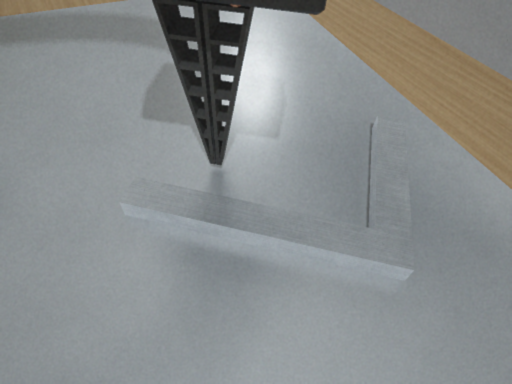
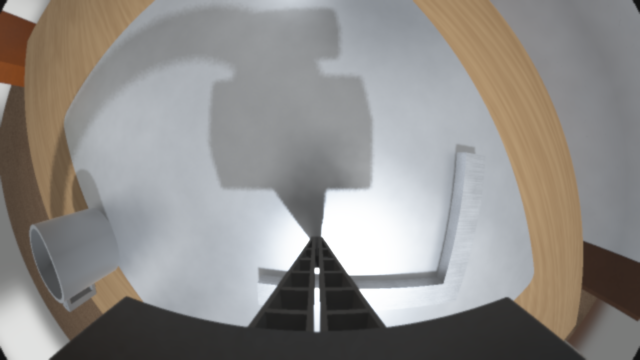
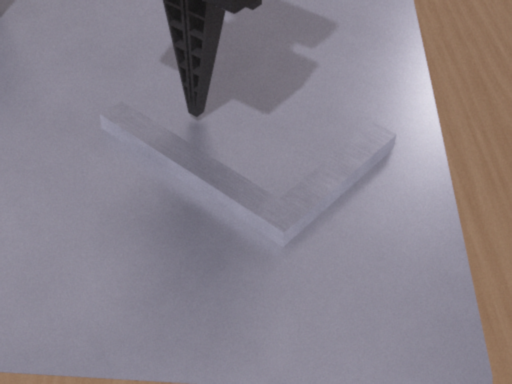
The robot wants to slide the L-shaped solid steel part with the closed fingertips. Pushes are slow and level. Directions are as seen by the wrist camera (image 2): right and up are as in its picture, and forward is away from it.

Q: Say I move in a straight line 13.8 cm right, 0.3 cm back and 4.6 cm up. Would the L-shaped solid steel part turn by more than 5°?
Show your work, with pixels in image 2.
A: The push goes from (317, 241) to (488, 175).
In image 2, it goes mostly right.
The center of mass is at (406, 268).
The push's line passes above the center of mass.
Pushing right, above the center of mass, turns it clockwise.
Answer: Yes.

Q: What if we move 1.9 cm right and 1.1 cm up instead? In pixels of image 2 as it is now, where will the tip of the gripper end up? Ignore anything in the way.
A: (345, 225)
